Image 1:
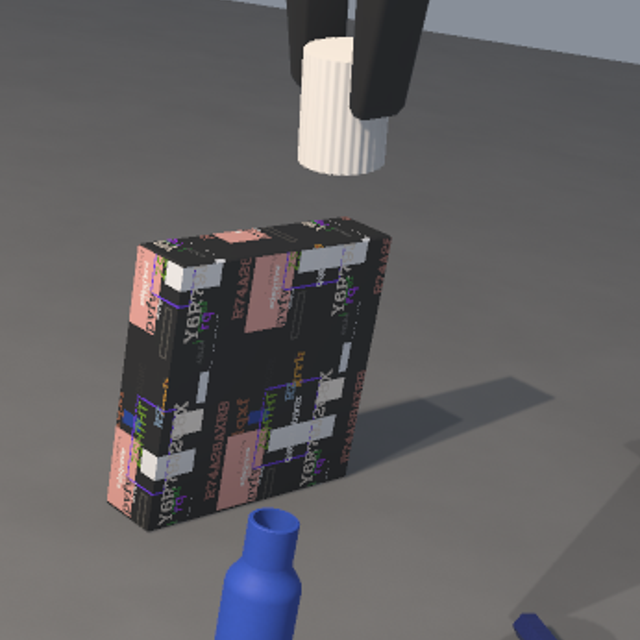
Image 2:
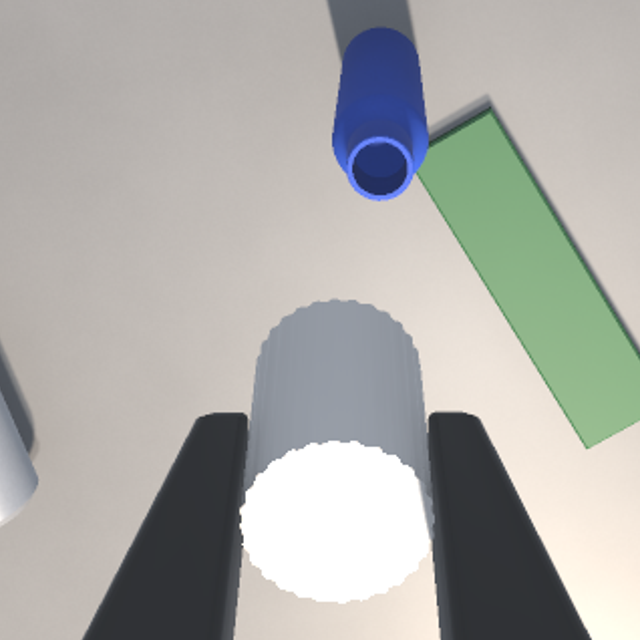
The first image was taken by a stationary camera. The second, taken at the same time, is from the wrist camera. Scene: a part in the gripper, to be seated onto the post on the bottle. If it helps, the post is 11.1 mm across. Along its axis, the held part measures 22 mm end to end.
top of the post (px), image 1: x=274, y=519
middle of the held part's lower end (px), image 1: x=340, y=159
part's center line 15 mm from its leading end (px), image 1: x=346, y=84
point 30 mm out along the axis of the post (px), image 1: x=297, y=391
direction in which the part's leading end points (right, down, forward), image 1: [0.00, 0.87, 0.50]
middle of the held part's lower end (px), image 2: x=338, y=371
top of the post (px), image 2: x=380, y=168
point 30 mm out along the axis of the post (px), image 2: x=379, y=235
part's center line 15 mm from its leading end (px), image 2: x=337, y=470
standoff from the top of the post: 78 mm
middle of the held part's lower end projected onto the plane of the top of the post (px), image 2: x=355, y=147
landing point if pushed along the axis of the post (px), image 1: x=279, y=508

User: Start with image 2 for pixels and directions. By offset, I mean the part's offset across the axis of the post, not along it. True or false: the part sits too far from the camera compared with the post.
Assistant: False

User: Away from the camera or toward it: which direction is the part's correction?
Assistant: Away from the camera.

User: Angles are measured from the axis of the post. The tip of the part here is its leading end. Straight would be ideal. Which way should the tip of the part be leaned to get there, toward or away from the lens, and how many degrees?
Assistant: Away from the lens, 8°

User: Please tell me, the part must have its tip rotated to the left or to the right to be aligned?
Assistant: To the right.

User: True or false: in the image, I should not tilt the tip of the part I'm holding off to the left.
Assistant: True
